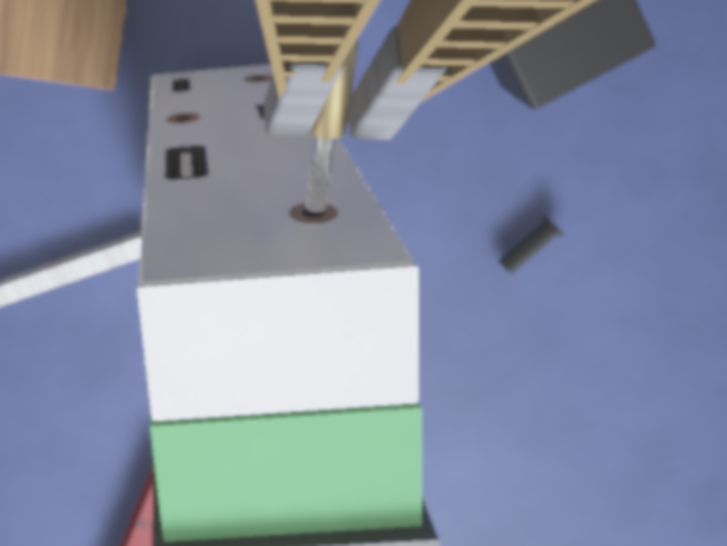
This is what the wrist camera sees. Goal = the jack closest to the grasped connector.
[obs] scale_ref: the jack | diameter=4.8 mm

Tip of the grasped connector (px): (315, 208)
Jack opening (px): (313, 212)
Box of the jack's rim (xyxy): [301, 207, 325, 218]
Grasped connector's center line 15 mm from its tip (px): (324, 142)
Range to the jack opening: 16.5 cm
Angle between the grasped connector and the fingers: 40°
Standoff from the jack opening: 1.7 mm
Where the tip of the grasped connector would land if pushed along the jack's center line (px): (315, 216)

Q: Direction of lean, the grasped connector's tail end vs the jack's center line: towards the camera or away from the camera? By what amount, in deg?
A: 8° towards

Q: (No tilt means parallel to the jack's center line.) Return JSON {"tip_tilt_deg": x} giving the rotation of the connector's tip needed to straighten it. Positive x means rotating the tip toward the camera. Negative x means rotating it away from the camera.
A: {"tip_tilt_deg": 8}

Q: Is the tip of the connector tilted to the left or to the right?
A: The tip is tilted to the left.

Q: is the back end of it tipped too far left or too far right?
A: right
